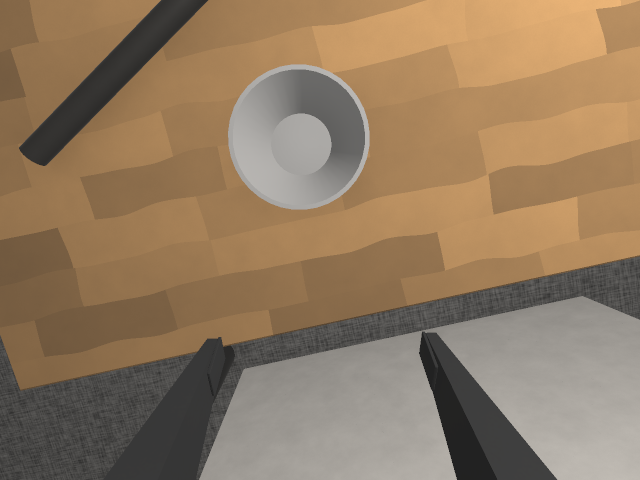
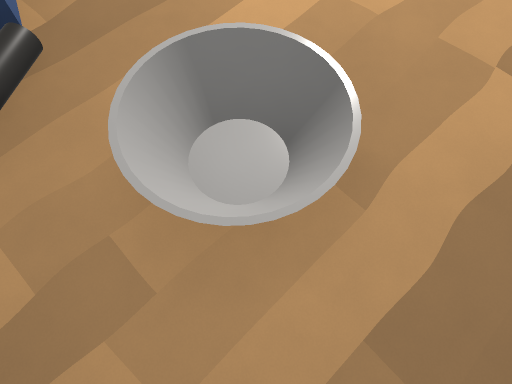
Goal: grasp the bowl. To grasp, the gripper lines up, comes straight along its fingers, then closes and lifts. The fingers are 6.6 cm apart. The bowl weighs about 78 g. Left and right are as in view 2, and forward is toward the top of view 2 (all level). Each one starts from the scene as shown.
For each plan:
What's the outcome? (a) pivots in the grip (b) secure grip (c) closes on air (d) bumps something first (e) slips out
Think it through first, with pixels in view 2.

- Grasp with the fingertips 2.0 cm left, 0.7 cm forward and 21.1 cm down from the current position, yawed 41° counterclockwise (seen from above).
Open fingertips: (311, 347) and (339, 206)
Their height above the table: 0.4 cm
Way in: clear.
Between the pads: nothing. They close 1.1 cm to the side of it.
Answer: c

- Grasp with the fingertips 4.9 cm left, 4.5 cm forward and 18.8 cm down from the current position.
Open fingertips: (195, 210) and (320, 136)
Their height above the table: 2.7 cm
Way in: a finger hits the bowl at (203, 214).
Answer: d
